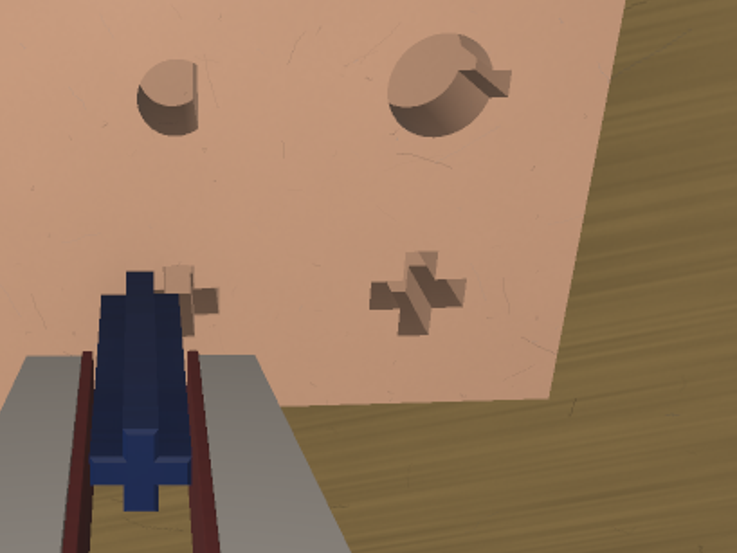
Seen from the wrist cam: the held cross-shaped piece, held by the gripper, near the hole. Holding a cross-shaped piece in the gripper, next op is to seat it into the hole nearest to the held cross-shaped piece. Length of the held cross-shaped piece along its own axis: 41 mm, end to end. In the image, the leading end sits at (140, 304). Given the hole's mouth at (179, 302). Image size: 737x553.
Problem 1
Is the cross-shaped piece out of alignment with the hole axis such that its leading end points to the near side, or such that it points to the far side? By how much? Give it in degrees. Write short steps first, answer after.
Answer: If it were straight, the cross-shaped piece would be seen about 27° from end-on
It's seen about 26° from end-on
Its back end leans 27 - 26 = 1° to the near side, so its leading end points to the far side
Answer: far side, 1°
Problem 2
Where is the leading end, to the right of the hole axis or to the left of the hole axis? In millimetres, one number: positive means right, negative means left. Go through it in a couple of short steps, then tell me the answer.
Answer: Leading end at (140, 304), hole at (179, 302)
Gap along the axis ≈ 0.2 mm
Pushed straight in, it lands at (140, 304)
Its miss has a component of 39.8 px left
Scale that way ≈ 6.98 px/mm
Offset = 39.8 / 6.98 = 5.7 mm
Answer: -5.7
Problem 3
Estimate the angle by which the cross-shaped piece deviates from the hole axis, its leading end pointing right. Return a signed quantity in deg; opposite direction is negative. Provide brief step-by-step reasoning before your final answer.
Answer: Leading end at (140, 304)
30 mm back along its center line: (140, 418)
If it were straight, that would be at (139, 419)
The difference has a component of 1.2 px right
At about 8.54 px/mm, that's 1.2 / 8.54 = 0.1 mm
Its back end leans asin(0.1 / 30) = 0° that way
Answer: 0
